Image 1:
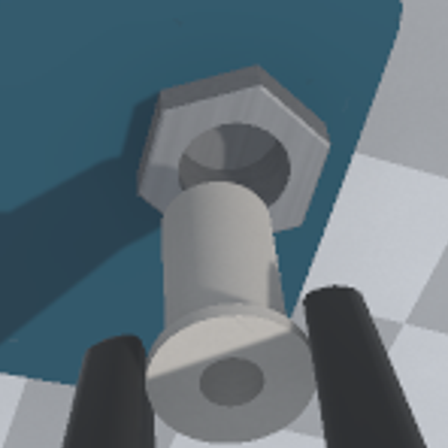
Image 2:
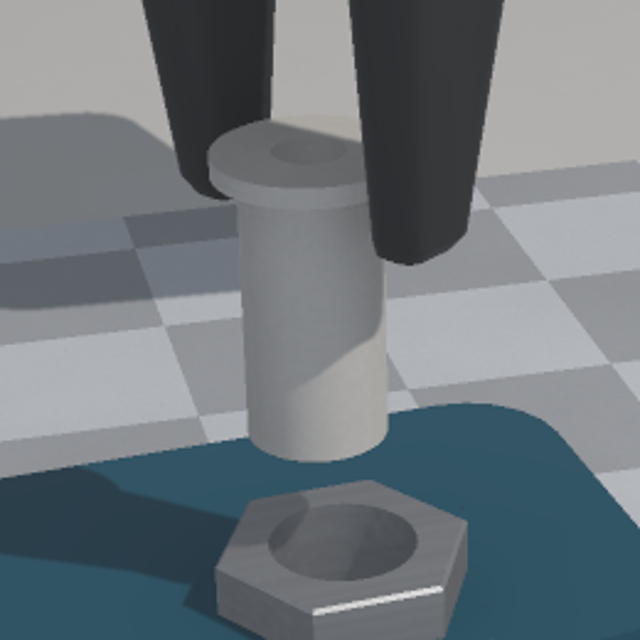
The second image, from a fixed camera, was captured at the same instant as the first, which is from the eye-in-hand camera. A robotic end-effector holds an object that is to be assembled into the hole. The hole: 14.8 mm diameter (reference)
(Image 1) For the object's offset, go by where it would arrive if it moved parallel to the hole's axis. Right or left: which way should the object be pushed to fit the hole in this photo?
It should be pushed to the right.
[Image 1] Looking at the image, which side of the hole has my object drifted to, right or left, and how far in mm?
Left, 3.1 mm
